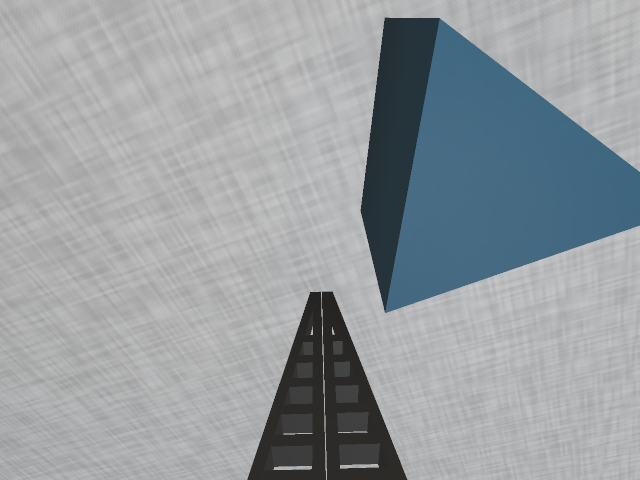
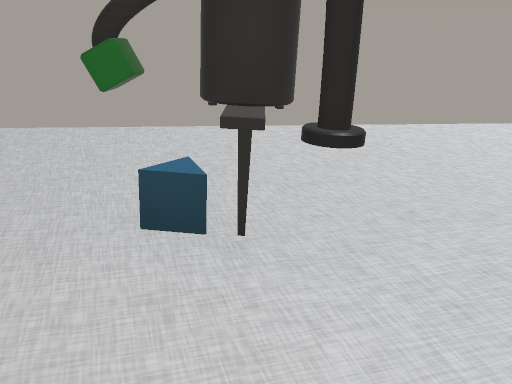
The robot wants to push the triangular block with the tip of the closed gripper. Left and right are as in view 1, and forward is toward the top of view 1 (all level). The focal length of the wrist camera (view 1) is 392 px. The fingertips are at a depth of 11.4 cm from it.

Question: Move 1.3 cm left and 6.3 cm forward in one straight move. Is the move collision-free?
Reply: Yes
